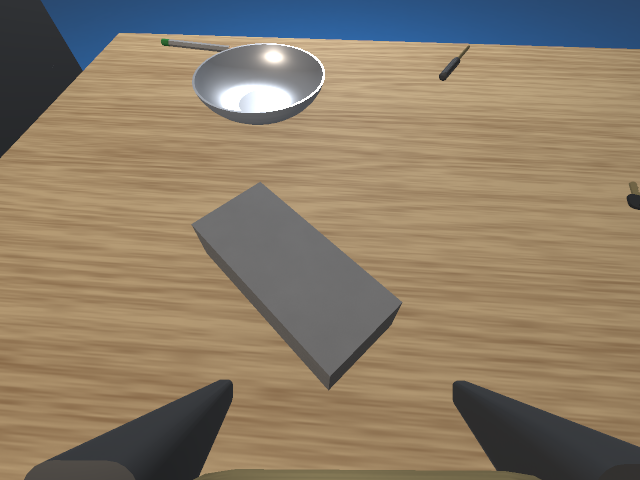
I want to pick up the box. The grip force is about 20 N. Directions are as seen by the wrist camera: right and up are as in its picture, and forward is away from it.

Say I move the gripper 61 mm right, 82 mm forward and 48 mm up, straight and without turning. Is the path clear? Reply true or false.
true

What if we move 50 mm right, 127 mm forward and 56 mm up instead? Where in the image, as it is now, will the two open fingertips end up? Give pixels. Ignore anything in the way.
(331, 256) and (450, 256)

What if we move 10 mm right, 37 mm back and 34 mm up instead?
(232, 343) and (522, 344)

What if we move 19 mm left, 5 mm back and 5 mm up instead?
(187, 385) and (414, 386)

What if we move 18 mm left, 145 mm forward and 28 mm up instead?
(255, 286) and (367, 287)
